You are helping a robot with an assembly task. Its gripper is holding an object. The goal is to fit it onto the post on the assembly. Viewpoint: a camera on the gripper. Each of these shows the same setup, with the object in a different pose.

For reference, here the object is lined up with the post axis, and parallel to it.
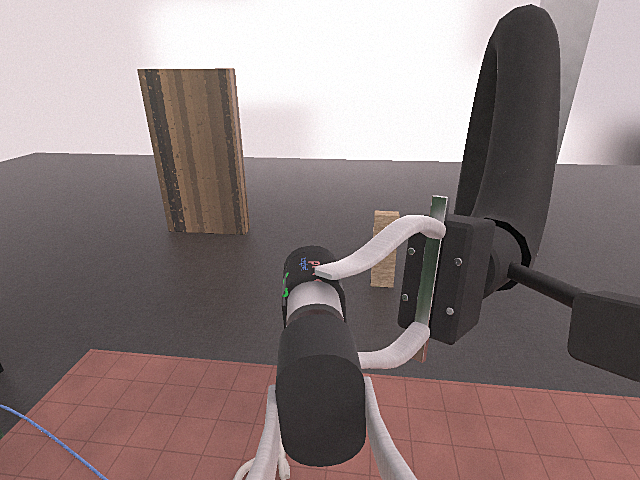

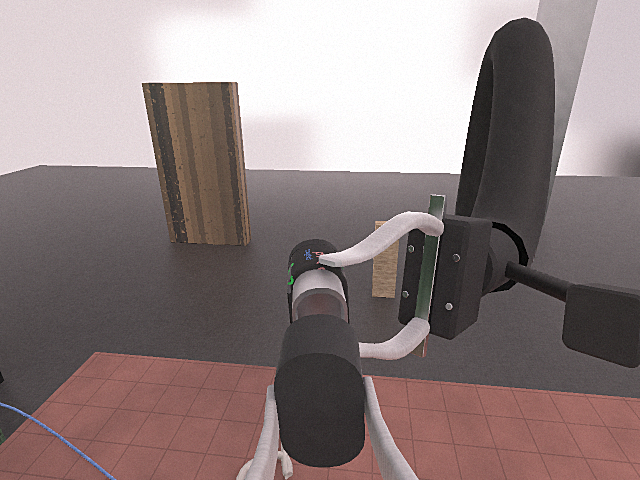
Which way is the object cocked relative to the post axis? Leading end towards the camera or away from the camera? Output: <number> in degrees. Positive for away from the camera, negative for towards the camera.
0
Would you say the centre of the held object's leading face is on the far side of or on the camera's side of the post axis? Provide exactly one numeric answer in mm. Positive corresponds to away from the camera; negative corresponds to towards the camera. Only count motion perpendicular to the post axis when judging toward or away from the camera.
2
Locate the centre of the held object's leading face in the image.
(322, 367)
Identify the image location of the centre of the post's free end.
(321, 332)
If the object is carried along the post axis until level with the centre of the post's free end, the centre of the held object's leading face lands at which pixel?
(319, 337)
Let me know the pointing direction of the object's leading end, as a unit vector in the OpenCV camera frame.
[0.03, -0.34, 0.94]

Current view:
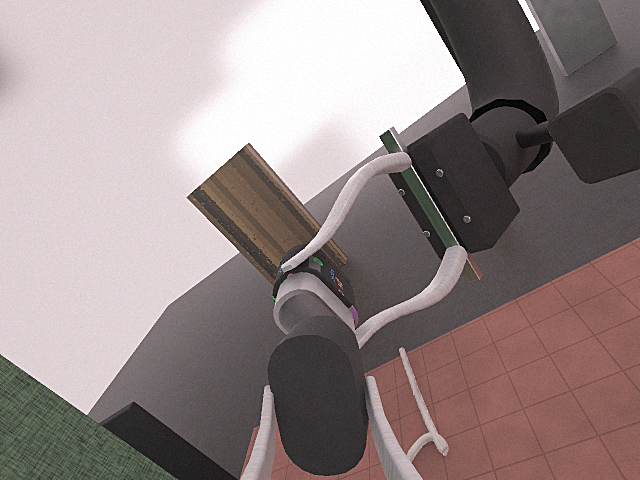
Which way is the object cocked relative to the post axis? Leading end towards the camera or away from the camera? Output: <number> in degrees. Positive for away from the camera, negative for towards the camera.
13
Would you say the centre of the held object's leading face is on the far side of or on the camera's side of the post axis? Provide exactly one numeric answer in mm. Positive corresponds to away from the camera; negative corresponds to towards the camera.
5
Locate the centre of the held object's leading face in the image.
(327, 375)
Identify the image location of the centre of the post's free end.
(315, 328)
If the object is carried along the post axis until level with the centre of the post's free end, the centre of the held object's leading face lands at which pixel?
(326, 339)
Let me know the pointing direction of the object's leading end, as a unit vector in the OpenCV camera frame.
[0.18, -0.08, 0.98]
